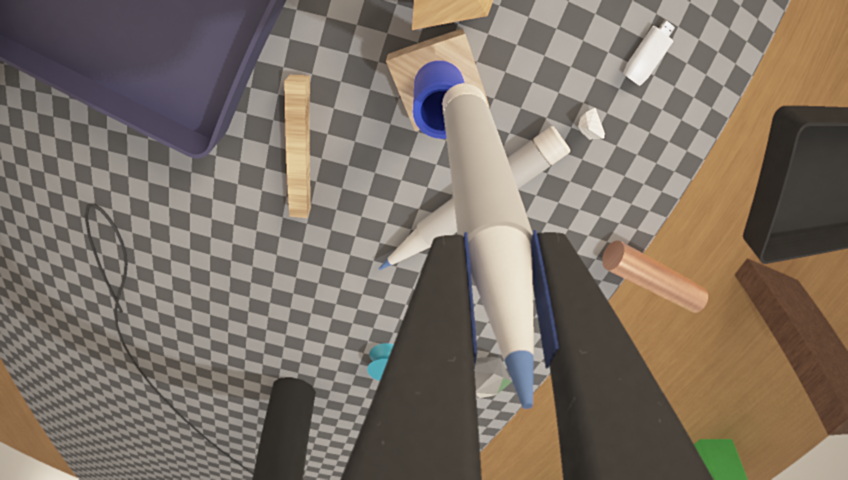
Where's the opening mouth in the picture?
[442, 112]
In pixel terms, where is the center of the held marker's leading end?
[464, 103]
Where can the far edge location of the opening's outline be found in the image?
[446, 131]
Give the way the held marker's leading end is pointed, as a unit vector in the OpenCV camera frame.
[0.00, -0.61, 0.80]
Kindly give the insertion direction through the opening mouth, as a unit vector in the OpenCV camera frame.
[0.00, -0.61, 0.80]
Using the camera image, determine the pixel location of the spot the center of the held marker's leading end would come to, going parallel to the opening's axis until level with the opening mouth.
[463, 102]
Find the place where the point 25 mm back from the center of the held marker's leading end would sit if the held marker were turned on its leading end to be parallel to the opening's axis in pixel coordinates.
[469, 125]
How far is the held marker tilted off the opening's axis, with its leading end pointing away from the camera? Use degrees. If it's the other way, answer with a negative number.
0.0
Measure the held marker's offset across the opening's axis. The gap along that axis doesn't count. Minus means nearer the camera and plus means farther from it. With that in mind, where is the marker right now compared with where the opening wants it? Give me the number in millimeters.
-3 mm
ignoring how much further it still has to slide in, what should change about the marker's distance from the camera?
make it farther
